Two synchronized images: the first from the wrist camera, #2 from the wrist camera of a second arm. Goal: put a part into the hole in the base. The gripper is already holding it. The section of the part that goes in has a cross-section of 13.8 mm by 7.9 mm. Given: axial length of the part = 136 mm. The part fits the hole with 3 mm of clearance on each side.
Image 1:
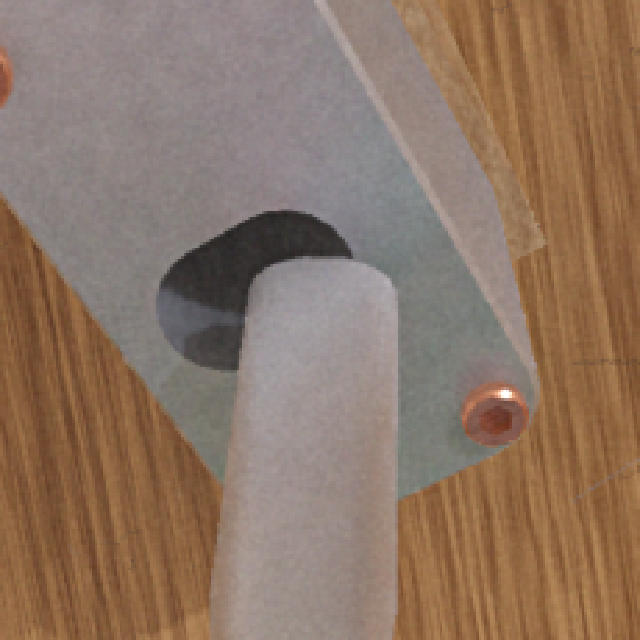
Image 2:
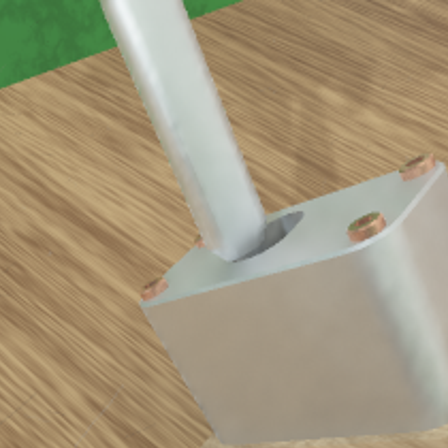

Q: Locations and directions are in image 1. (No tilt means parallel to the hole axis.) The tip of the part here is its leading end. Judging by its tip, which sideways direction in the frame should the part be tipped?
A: Left
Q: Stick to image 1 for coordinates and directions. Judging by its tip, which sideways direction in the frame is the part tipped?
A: Right
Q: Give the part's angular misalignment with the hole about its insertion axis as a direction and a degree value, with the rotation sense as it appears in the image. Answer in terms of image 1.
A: clockwise 31 deg
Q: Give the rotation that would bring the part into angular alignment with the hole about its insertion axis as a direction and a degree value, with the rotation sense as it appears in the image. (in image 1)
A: anticlockwise 31 deg
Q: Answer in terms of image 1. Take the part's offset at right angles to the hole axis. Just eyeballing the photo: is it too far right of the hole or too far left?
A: It's too far right.
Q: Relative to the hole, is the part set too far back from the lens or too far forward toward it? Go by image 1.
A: Too far forward toward the lens, 1 mm.
